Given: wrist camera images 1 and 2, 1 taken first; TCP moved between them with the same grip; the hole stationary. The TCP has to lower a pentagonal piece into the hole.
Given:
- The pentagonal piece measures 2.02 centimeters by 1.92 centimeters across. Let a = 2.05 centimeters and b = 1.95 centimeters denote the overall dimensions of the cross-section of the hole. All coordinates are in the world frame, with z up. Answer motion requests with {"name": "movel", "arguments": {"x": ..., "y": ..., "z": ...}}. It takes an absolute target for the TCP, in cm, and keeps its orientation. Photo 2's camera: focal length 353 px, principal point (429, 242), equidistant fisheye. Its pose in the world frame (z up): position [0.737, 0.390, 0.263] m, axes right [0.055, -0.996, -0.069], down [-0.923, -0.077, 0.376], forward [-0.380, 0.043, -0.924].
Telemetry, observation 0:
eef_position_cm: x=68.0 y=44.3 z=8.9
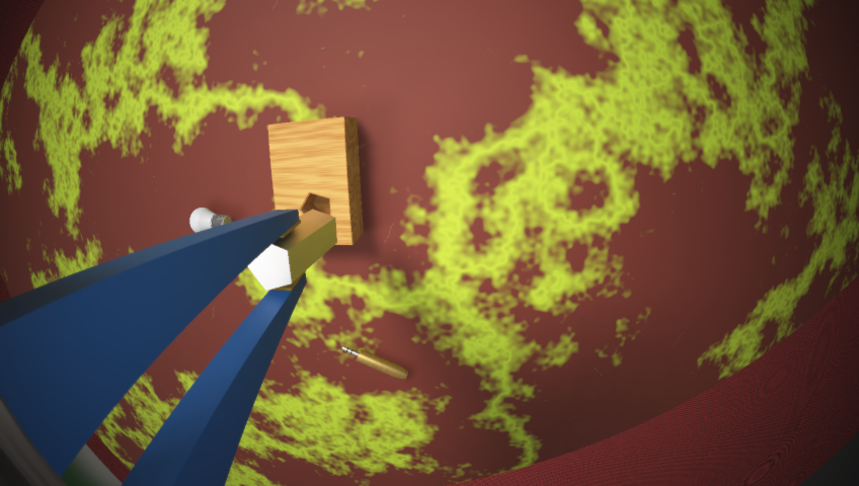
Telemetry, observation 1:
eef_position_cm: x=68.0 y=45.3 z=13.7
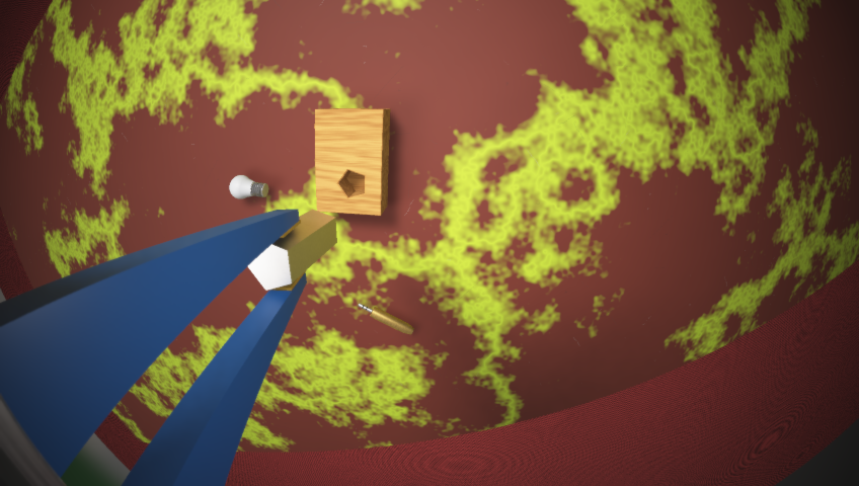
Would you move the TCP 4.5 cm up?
{"name": "movel", "arguments": {"x": 68.0, "y": 45.3, "z": 18.2}}
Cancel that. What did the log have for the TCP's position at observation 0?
x=68.0 y=44.3 z=8.9
